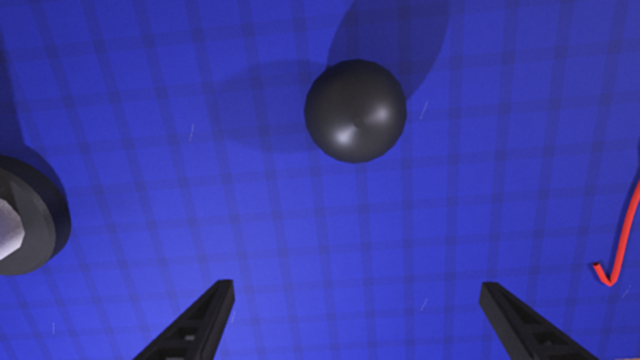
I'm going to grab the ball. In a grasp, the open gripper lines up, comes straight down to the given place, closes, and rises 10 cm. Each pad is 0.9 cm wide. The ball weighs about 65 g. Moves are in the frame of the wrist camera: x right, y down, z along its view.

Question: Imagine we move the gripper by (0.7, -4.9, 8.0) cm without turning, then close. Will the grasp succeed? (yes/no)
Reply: no

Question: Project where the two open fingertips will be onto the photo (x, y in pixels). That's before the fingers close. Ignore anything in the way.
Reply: (277, 166) and (430, 166)

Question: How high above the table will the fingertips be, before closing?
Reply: 3.8 cm
